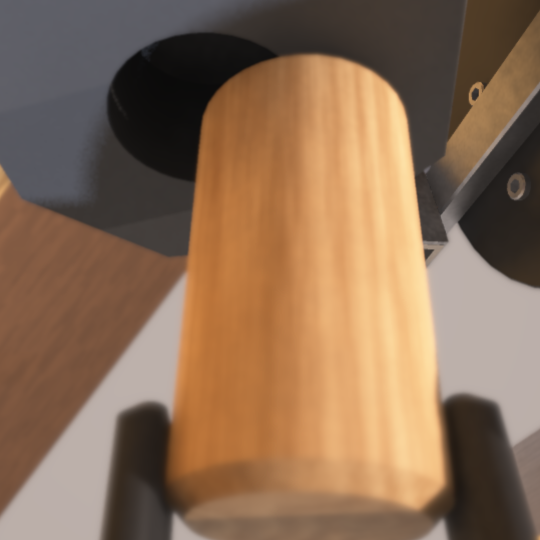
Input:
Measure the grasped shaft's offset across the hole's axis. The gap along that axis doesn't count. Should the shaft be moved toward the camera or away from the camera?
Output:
toward the camera
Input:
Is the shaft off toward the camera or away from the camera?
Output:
away from the camera
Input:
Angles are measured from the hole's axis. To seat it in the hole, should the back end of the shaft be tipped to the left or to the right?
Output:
right
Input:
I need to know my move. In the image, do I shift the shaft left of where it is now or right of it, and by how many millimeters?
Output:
Left of it, 12.4 mm
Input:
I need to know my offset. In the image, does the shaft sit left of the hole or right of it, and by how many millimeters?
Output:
Right of it, 12.4 mm
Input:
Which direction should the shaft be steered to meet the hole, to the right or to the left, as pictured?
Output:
It should be steered to the left.
